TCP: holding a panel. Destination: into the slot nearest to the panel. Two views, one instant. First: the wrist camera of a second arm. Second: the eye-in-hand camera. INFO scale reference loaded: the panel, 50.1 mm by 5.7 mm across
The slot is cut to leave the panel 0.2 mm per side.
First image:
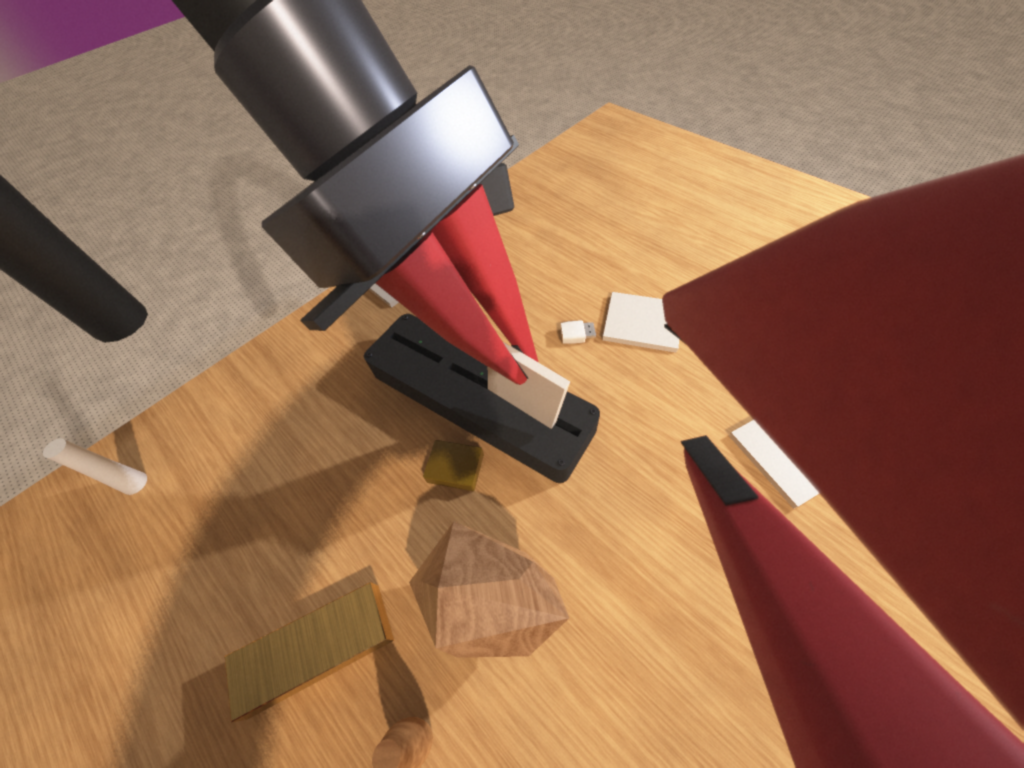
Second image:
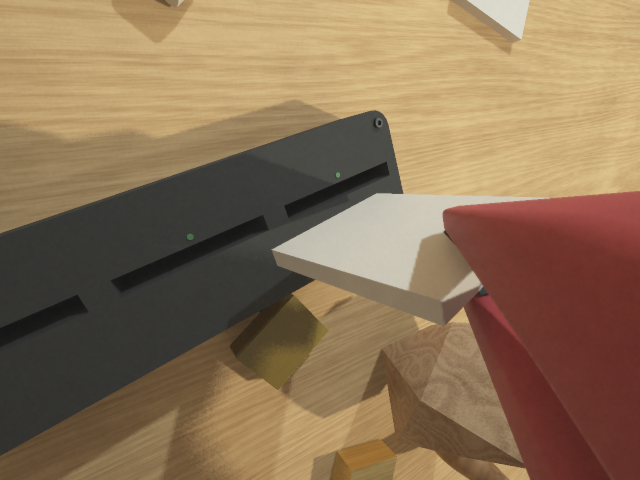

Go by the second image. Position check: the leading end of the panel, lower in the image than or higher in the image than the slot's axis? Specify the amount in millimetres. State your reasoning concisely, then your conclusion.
Leading end at x=331, y=225, slot at x=341, y=189
Gap along the axis ≈ 12.6 mm
Pushed straight in, it lands at x=314, y=221
Its miss has a component of 35.9 px toward the bottom of the picture
Scale that way ≈ 2.56 px/mm
Offset = 35.9 / 2.56 = 14.0 mm
=> 14.0 mm lower
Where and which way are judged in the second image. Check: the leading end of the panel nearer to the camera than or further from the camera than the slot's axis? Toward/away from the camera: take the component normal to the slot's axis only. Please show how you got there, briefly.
The second image: leading end at x=331, y=225, slot at x=341, y=189
The first image: leading end at x=521, y=405, slot at x=547, y=416
Let g be the gap along the axis, d the offset away from the second image's camera, and s the offset downward in the second image
s ≈ 14.1 mm
In the second image it looks -2.6 mm out along the axis: 0.54 g + 0.84 d - 0.08 s = -2.6
In the first image it looks 7.2 mm out along the axis: 0.47 g - 0.76 d - 0.45 s = 7.2
Solving: g = 12.7 mm, d = -9.9 mm
=> nearer
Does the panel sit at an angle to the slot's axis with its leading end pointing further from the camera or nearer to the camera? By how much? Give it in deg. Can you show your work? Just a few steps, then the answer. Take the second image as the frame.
If it were straight, the panel would be seen about 32° from end-on
It's seen about 40° from end-on
Its back end leans 40 - 32 = 8° further from the camera, so its leading end points nearer to the camera
=> 8° nearer
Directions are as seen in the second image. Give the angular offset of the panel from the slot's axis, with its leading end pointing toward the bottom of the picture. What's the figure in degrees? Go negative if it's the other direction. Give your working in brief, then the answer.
Leading end at x=331, y=225
30 mm back along its center line: x=399, y=235
If it were straight, that would be at x=387, y=239
The difference has a component of 4.7 px toward the top of the picture
At about 3.54 px/mm, that's 4.7 / 3.54 = 1.3 mm
Its back end leans asin(1.3 / 30) = 2° that way, so its leading end points toward the bottom of the picture
=> 2
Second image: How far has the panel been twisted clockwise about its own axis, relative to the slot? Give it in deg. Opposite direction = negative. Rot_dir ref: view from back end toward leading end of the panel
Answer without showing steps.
1
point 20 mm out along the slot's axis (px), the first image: x=547, y=401
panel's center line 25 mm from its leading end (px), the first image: x=523, y=389
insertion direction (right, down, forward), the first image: [0.07, 0.54, 0.84]
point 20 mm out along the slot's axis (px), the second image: x=372, y=190
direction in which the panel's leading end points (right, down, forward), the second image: [-0.62, -0.13, 0.77]
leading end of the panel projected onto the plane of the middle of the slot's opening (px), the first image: x=522, y=414
